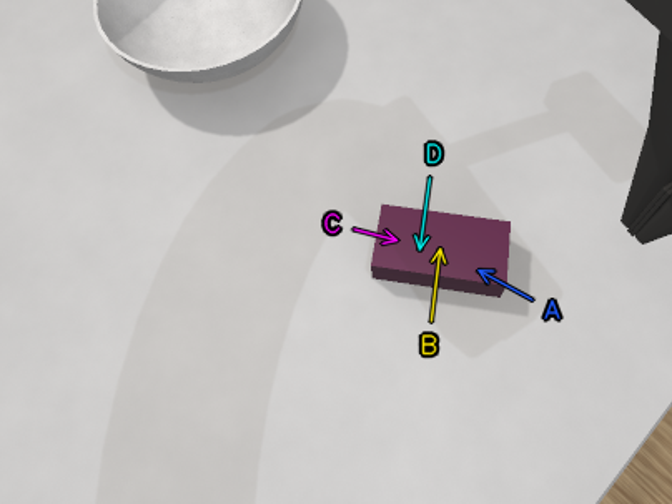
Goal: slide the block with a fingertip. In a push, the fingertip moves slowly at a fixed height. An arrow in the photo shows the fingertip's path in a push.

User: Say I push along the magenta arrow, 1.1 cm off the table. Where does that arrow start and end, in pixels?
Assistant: From (353, 229) to (396, 240)

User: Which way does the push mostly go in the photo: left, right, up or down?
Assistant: right

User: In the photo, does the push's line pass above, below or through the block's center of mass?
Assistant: Through it

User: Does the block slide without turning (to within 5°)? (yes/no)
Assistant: yes
